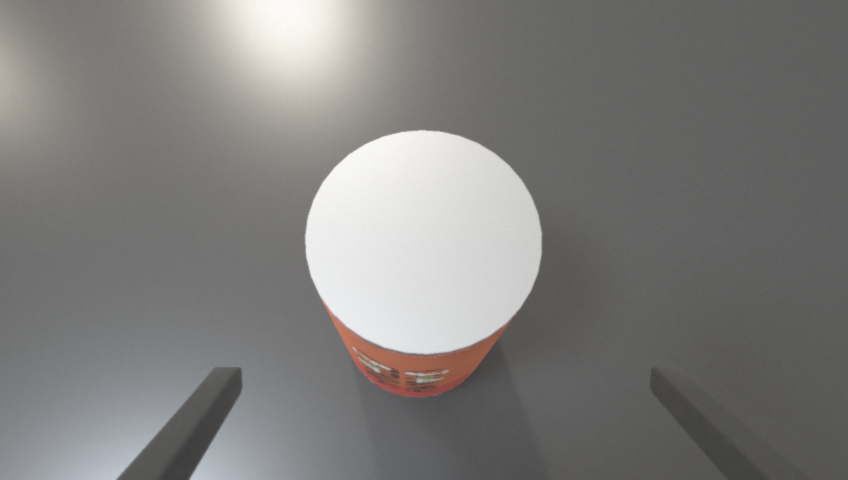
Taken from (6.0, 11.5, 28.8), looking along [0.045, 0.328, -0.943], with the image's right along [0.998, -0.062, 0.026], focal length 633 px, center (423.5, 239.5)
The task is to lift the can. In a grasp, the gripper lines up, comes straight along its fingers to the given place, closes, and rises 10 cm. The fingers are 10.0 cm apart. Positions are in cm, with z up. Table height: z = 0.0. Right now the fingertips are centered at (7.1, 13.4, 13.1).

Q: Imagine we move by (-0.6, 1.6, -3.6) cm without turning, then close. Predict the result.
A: It slips out as the fingers close.

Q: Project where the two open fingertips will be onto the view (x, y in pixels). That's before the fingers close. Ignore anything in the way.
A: (254, 341) and (580, 341)

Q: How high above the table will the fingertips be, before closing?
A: 9.5 cm

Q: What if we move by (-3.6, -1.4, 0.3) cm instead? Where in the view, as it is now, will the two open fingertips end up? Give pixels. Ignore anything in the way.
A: (76, 448) and (513, 446)

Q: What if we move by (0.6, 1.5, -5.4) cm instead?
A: (302, 351) and (602, 351)

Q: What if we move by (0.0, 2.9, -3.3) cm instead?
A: (271, 295) and (594, 296)

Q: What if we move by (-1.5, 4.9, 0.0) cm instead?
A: (192, 194) and (564, 196)

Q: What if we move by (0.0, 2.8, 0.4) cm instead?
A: (241, 262) and (636, 263)

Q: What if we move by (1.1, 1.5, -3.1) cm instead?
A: (308, 336) and (641, 336)

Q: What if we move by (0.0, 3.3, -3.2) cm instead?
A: (270, 282) and (594, 283)
